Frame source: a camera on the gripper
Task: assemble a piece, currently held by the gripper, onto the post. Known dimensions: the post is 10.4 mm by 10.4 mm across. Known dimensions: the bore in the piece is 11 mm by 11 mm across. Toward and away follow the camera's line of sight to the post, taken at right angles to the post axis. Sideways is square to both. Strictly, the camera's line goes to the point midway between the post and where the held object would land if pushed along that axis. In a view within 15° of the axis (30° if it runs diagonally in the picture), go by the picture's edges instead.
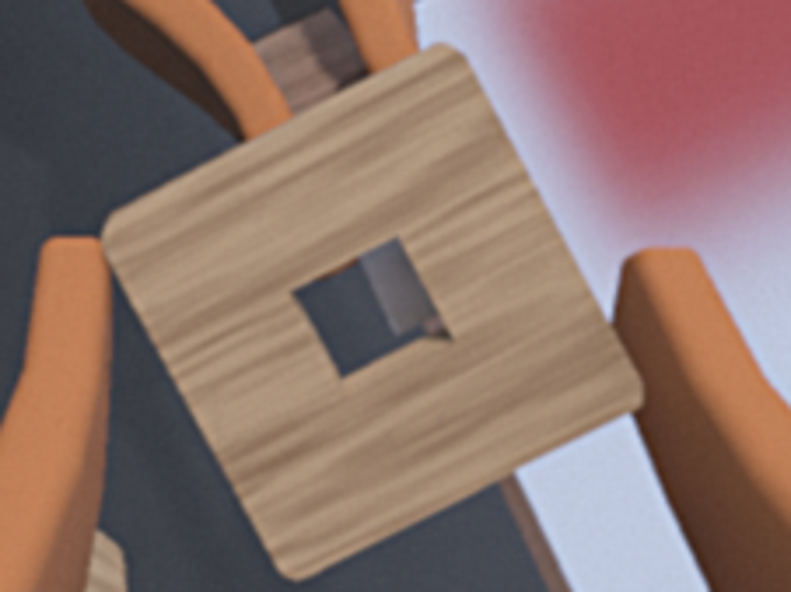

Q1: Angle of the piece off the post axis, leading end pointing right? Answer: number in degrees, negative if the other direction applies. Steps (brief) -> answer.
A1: Leading end at (366, 301)
10 mm back along its center line: (379, 337)
If it were straight, that would be at (382, 339)
The difference has a component of 2.0 px left
At about 11.67 px/mm, that's 2.0 / 11.67 = 0.2 mm
Its back end leans asin(0.2 / 10) = 1° that way, so its leading end points right
Answer: 1
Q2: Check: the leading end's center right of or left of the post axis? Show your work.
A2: Leading end at (366, 301), post at (422, 263)
Gap along the axis ≈ 2.7 mm
Pushed straight on, it lands at (361, 291)
Its miss has a component of 67.1 px left
Scale that way ≈ 10.56 px/mm
Offset = 67.1 / 10.56 = 6.4 mm
Answer: Left
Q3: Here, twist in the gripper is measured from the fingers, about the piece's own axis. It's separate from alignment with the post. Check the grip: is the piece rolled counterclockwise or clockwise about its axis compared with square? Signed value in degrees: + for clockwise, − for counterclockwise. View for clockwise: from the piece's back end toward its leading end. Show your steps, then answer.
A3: Across its leading end, its midline runs from (192, 391) to (543, 209)
Square in the fingers, that would run from (168, 296) to (565, 306)
So it's rolled about 29° counterclockwise
Answer: -29
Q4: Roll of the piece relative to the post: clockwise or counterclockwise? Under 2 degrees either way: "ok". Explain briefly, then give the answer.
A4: Across its leading end, its midline runs from (192, 391) to (543, 209)
Matched to the post, that would run from (187, 382) to (547, 218)
So it's rolled about 3° counterclockwise
Answer: Counterclockwise
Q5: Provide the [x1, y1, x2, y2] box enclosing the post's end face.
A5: [349, 191, 496, 335]
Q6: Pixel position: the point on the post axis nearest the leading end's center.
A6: (428, 272)
